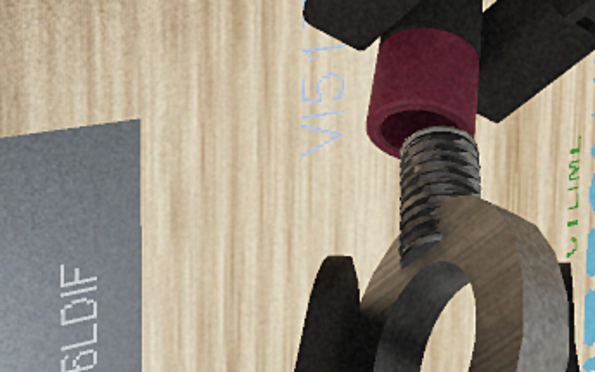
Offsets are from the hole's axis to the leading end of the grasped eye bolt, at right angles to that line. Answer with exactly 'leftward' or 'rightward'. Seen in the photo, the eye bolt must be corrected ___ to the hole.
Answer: leftward
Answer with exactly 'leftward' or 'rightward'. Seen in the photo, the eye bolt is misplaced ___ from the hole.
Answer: rightward
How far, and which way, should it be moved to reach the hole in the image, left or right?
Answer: 2.7 mm left
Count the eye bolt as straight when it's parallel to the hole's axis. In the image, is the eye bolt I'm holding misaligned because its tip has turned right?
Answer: No
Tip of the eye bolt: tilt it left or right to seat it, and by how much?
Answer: Right by 5.7°
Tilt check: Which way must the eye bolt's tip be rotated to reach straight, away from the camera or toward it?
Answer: The tip must be rotated 5.7° toward the camera.
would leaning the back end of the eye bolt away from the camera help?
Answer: yes
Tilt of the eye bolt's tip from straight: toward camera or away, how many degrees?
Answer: Away, 5.7°
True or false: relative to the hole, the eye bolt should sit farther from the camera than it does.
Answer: True
